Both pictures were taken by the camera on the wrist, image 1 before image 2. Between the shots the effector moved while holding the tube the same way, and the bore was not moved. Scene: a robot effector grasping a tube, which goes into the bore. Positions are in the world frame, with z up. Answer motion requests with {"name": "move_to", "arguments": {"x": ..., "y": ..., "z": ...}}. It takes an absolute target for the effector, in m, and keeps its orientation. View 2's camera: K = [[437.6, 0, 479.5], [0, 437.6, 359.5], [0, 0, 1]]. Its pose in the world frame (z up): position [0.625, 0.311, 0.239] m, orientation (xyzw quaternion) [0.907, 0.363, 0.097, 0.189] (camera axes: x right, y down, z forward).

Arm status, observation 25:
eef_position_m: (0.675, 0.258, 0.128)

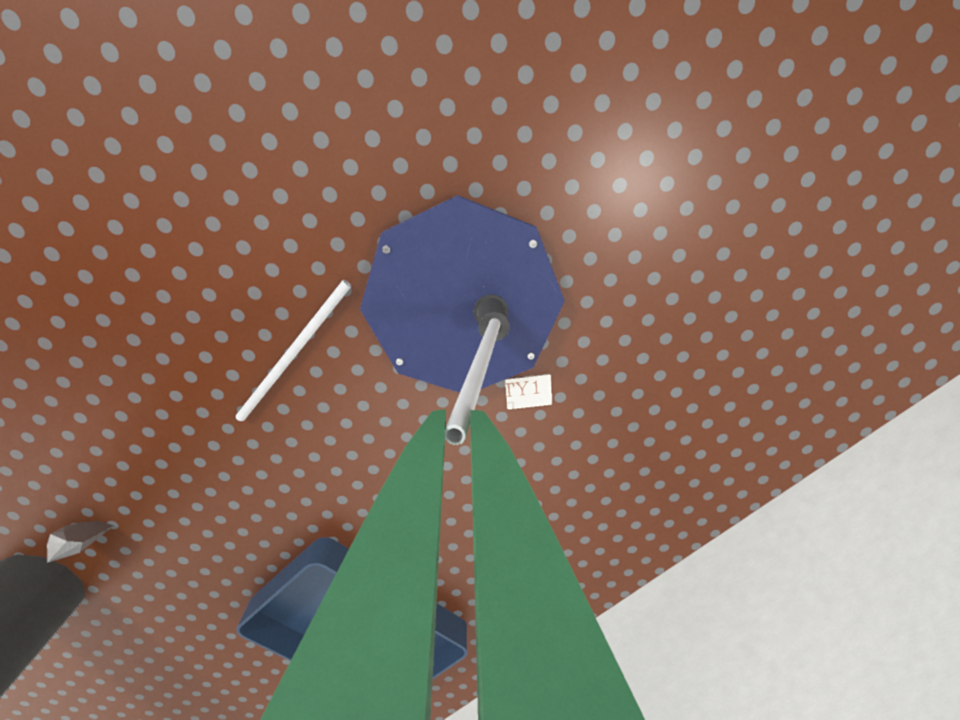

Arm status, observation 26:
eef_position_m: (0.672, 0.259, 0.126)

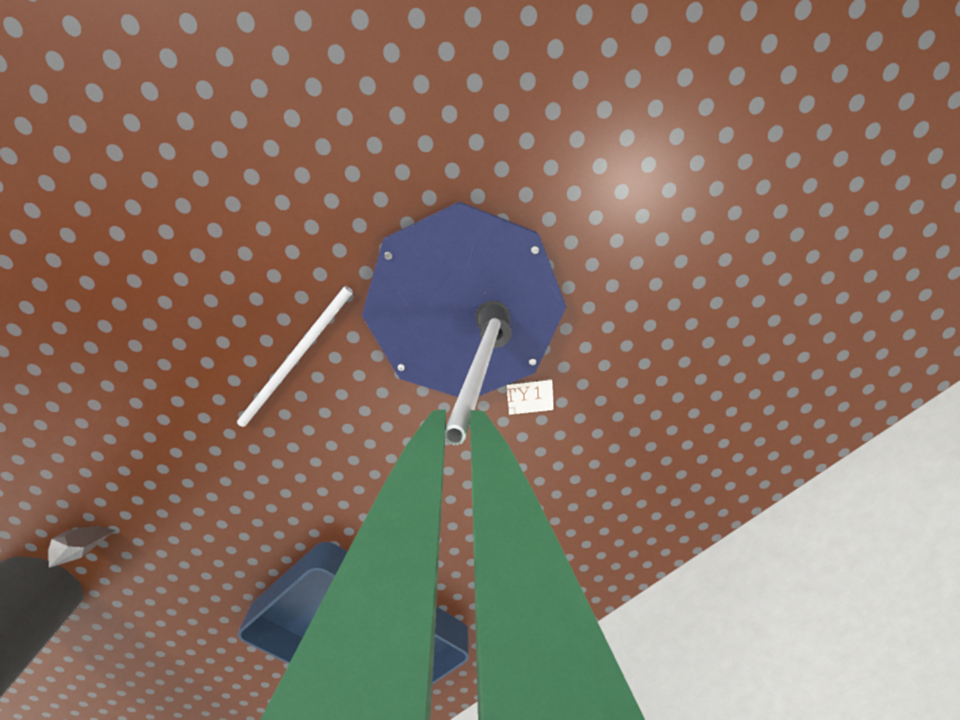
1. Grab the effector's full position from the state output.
(0.672, 0.259, 0.126)
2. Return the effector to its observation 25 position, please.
{"name": "move_to", "arguments": {"x": 0.675, "y": 0.258, "z": 0.128}}
